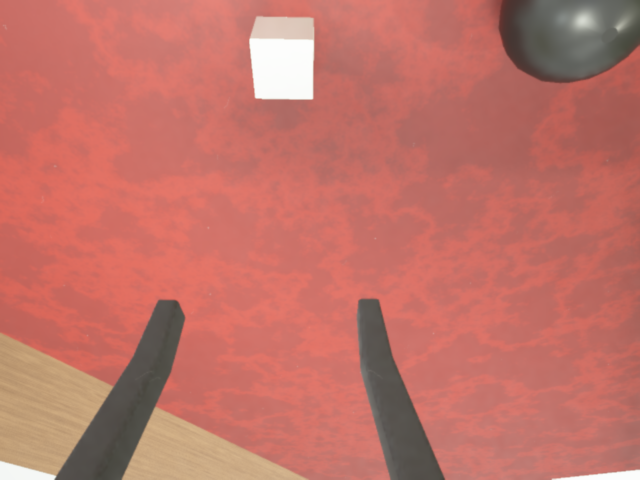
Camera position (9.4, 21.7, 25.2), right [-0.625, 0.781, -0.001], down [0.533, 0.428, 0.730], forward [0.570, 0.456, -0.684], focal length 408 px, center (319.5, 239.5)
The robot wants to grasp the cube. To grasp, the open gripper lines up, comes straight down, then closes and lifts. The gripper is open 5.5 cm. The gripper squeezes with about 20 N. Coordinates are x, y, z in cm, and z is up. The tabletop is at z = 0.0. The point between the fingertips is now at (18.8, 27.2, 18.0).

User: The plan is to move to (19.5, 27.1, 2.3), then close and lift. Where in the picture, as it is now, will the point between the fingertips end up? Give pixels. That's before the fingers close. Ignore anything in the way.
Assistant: (284, 85)

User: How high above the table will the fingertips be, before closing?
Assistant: 2.3 cm

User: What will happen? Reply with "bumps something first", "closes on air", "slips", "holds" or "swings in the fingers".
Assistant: holds
